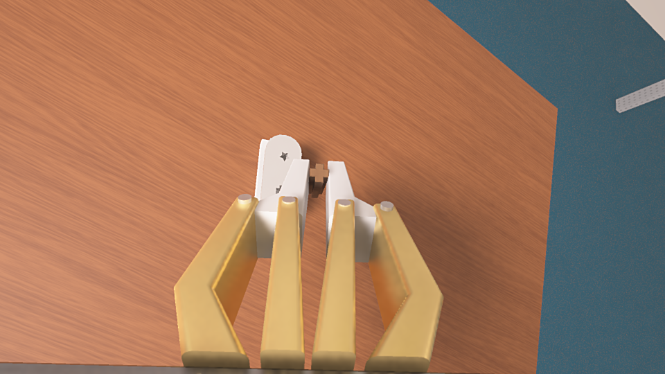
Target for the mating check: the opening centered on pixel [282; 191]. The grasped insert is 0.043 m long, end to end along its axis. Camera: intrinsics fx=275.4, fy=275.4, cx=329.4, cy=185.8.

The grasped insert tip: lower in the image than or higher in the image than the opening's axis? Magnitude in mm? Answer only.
9.9 mm lower

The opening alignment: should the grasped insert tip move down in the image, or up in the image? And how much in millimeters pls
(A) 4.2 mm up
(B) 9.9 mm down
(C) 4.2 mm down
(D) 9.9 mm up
D

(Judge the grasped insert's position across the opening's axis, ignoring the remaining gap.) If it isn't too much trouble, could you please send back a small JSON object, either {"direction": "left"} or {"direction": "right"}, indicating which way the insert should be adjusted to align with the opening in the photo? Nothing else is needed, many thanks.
{"direction": "left"}

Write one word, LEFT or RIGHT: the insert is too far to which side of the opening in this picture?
RIGHT

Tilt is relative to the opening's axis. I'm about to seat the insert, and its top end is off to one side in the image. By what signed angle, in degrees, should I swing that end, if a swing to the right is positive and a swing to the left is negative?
16°

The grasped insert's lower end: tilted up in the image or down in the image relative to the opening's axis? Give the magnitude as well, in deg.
4 degrees up

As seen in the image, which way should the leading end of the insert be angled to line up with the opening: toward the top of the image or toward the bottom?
bottom

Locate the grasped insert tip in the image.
(314, 191)

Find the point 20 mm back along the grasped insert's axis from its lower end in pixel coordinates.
(316, 183)

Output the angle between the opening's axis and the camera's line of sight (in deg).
19

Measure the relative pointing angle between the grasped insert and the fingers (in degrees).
39

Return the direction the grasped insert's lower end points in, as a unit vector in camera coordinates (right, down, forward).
[-0.11, 0.21, 0.97]

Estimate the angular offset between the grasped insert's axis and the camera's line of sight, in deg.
11

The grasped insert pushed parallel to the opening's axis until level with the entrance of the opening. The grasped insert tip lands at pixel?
(295, 205)

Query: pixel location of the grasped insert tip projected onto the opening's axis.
(298, 173)

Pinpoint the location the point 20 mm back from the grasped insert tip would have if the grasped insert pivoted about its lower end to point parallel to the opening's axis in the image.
(326, 181)
